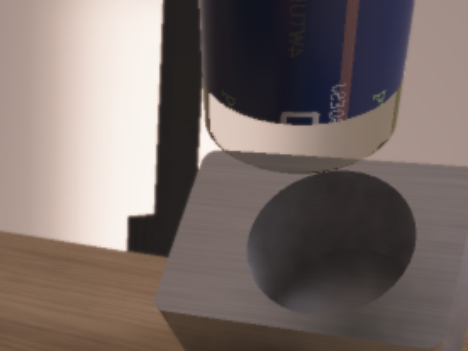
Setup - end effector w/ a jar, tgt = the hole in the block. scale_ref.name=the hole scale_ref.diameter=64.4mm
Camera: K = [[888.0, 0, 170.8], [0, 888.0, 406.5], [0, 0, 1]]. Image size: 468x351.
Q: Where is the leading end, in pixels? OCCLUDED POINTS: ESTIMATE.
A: [299, 120]
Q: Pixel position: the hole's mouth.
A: [329, 240]
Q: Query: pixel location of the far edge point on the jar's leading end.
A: [282, 73]
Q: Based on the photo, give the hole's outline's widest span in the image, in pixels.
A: 172
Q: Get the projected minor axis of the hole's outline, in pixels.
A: 140
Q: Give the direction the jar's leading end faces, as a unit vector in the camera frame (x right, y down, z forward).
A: [0.06, 0.63, 0.77]
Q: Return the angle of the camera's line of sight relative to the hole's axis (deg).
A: 33.8
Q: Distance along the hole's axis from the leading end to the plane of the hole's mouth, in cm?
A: 6.93 cm
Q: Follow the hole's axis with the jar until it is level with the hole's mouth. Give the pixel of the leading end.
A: [328, 240]
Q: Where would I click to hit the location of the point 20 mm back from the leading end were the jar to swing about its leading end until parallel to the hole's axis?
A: [288, 74]
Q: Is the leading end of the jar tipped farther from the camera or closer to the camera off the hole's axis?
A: Closer
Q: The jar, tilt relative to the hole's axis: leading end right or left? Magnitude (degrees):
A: 14.5 deg left
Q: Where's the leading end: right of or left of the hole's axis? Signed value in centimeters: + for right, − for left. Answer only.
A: -0.01
